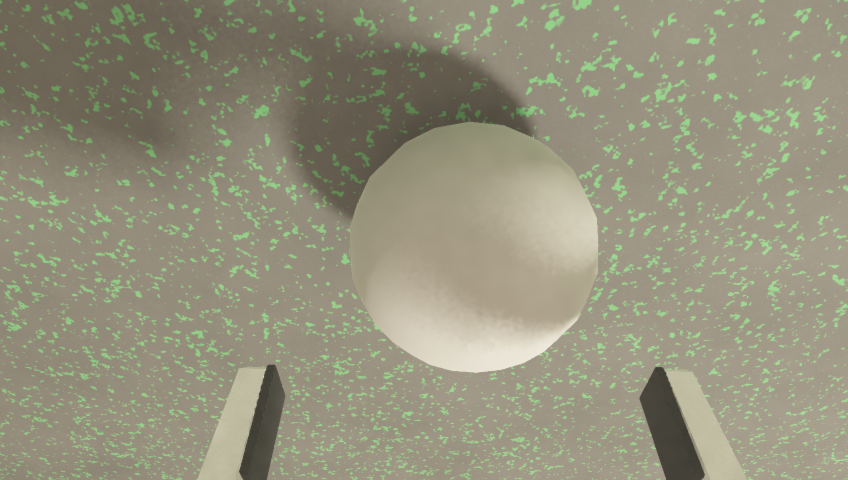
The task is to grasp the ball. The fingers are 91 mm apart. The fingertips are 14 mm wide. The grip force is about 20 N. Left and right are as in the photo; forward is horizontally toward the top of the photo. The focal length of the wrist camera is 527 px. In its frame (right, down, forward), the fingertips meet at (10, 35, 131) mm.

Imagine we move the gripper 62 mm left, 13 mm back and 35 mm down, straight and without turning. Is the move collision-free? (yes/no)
no
